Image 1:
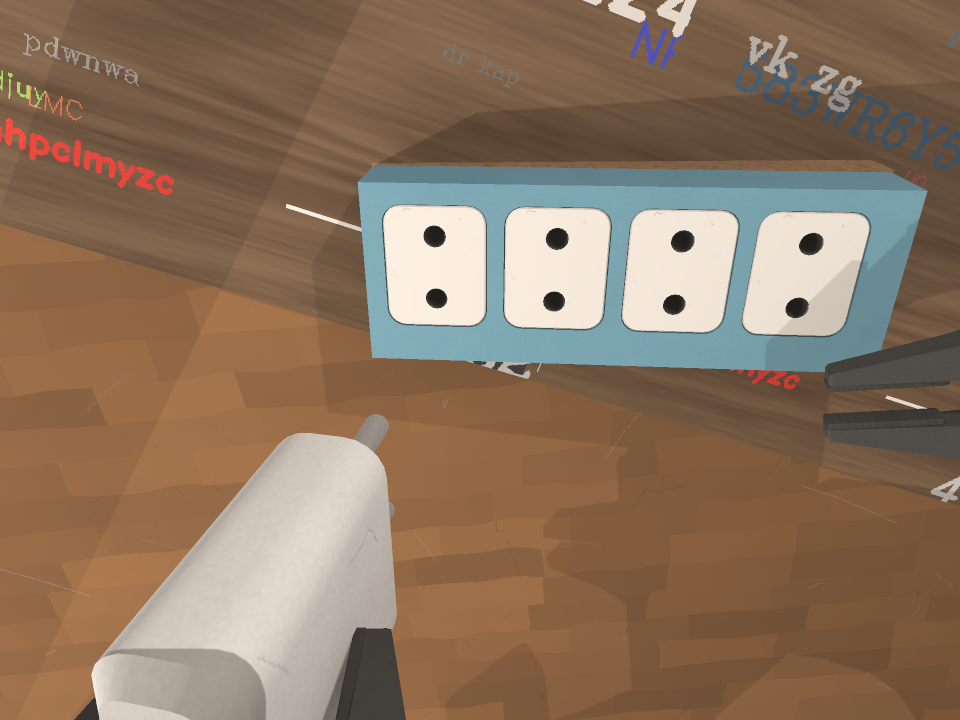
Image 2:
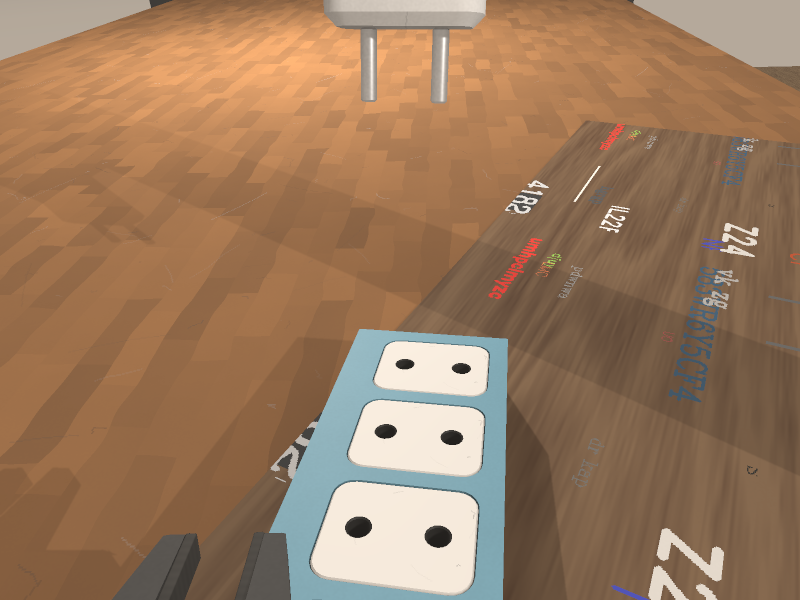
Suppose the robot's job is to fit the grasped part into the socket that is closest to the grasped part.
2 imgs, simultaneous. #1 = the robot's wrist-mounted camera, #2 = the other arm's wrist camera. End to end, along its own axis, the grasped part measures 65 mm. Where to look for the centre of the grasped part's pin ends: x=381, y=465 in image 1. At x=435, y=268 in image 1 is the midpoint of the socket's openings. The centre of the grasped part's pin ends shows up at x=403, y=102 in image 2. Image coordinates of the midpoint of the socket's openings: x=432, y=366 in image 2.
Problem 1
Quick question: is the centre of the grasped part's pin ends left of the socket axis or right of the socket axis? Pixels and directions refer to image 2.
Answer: left

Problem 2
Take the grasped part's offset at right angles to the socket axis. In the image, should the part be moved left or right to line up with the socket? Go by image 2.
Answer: Right

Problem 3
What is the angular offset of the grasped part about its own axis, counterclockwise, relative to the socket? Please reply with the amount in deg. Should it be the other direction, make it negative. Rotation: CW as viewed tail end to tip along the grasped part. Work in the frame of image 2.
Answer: 0

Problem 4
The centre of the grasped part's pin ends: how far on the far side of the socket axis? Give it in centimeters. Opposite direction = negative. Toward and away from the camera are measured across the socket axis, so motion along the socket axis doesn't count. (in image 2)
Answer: 0.06

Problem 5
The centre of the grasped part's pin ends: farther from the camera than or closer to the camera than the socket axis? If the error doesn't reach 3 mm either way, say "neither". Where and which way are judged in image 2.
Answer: neither

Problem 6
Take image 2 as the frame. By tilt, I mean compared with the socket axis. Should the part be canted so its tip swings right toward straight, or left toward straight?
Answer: Right

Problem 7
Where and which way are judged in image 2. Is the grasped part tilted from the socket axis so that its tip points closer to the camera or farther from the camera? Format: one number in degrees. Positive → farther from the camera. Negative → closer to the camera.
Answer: -8

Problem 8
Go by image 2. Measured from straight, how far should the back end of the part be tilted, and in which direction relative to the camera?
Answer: 8°, toward the camera
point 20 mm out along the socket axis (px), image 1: x=425, y=294
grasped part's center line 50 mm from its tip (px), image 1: x=251, y=692
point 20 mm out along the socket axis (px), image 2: x=433, y=314
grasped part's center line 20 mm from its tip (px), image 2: x=404, y=20
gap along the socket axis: 8.51 cm
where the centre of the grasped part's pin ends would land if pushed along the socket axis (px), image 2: x=408, y=365
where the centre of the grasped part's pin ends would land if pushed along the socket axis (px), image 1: x=438, y=294

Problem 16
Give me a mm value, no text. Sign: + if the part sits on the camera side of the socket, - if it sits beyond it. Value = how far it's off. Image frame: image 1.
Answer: -7.6
